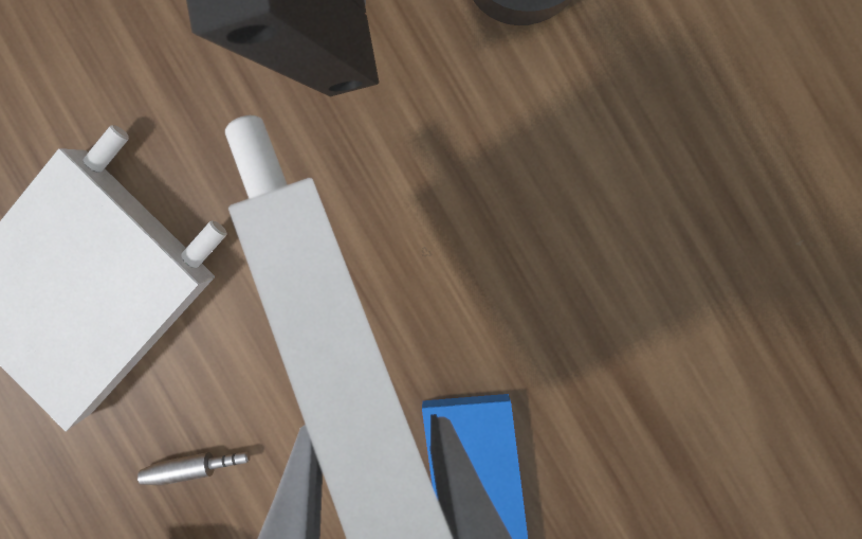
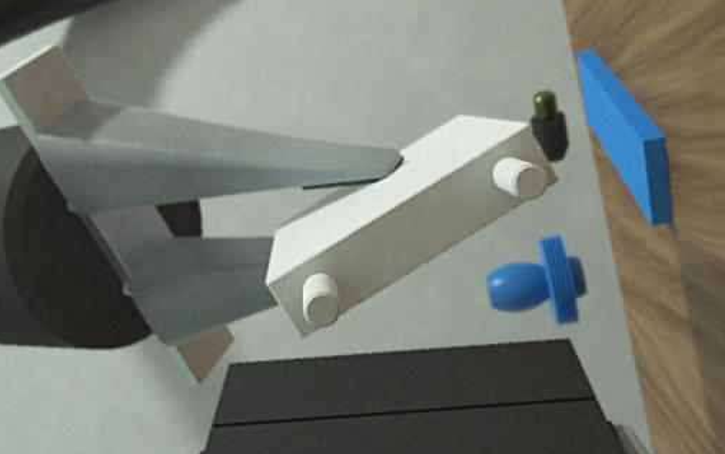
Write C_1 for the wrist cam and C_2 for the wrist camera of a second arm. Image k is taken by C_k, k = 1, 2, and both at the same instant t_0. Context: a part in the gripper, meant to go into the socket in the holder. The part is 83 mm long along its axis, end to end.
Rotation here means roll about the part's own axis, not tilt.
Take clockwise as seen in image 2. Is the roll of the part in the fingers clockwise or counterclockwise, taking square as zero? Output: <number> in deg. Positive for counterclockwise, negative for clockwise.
6
